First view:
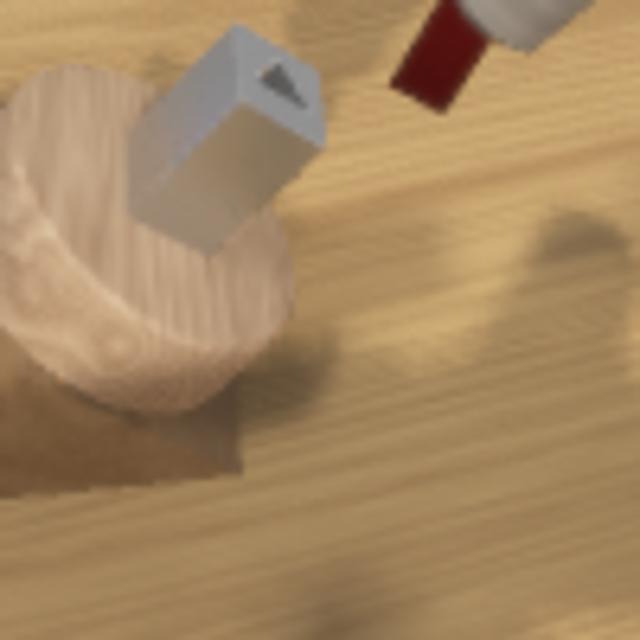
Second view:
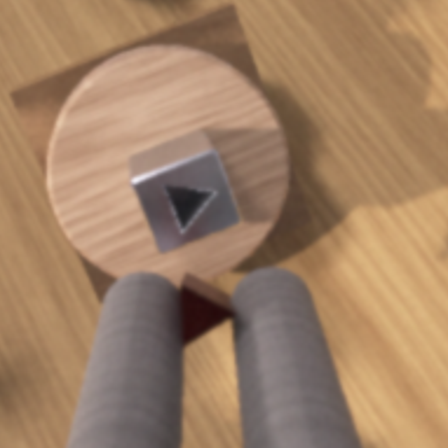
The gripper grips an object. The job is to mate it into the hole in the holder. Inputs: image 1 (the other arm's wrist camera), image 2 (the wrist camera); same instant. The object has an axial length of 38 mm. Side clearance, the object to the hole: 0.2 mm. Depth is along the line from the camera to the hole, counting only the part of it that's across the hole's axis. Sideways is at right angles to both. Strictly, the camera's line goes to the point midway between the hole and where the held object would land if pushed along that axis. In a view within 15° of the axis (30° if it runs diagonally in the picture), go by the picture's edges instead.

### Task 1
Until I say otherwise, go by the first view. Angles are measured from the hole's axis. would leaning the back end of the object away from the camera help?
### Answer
yes
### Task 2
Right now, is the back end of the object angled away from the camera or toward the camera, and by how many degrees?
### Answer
Toward the camera, 8 degrees
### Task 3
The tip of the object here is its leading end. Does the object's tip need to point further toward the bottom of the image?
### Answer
No
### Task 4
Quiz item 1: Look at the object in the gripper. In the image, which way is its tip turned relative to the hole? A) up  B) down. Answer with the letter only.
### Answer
B
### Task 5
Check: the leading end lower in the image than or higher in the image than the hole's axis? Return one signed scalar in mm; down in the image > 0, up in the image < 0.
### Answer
+12
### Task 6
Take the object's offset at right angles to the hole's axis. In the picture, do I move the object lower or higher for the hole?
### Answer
Move it higher in the picture.
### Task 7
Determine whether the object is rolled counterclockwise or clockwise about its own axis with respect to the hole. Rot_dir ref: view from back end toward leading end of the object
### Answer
clockwise
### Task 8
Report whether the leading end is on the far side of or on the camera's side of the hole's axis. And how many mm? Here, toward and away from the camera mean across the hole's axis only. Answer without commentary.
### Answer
4 mm to the far side
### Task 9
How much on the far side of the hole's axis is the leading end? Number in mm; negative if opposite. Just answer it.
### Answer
+4
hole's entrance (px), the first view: (282, 83)
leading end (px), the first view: (418, 91)
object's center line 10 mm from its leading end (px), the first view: (457, 28)
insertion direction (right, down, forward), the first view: [-0.66, 0.60, 0.46]
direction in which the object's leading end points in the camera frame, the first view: [-0.44, 0.69, 0.58]
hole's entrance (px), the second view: (187, 203)
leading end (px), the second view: (201, 295)
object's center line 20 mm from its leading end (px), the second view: (201, 304)
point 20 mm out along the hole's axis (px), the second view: (198, 234)
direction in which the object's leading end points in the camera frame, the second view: [0.05, 0.00, 1.00]
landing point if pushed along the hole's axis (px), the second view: (195, 276)
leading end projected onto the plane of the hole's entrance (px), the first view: (360, 145)
